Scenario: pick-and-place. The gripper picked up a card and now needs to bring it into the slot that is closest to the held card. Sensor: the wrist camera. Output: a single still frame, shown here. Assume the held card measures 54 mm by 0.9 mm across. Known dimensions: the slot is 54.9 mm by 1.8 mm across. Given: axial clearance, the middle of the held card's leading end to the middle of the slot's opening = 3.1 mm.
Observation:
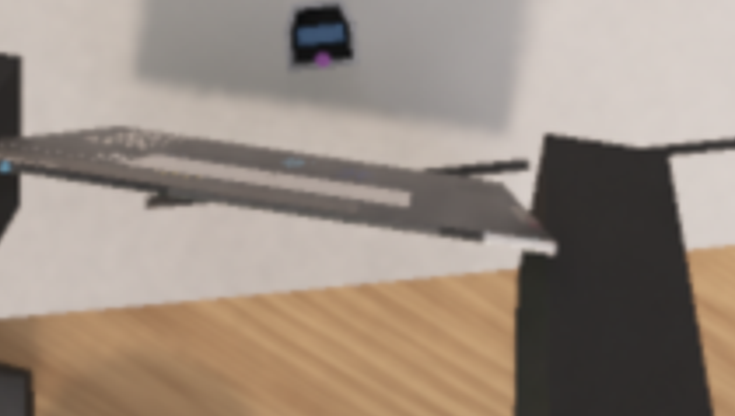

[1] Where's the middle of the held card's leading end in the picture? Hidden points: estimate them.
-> (309, 156)

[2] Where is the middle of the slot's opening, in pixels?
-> (335, 184)

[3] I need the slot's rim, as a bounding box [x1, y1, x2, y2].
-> [147, 158, 526, 209]

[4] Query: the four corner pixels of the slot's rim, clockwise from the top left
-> (147, 196), (525, 158), (526, 171), (149, 209)

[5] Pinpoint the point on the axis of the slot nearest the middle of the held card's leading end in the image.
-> (334, 185)

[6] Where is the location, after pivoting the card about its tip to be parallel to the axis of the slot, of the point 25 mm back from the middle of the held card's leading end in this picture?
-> (294, 165)

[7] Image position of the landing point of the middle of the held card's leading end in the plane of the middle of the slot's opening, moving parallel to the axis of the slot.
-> (311, 155)

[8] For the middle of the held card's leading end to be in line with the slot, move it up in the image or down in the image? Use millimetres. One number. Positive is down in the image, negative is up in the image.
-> 4

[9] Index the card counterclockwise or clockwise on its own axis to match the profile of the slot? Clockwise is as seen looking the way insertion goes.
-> counterclockwise

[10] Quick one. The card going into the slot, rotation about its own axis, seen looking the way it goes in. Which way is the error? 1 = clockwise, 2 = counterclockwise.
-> 1
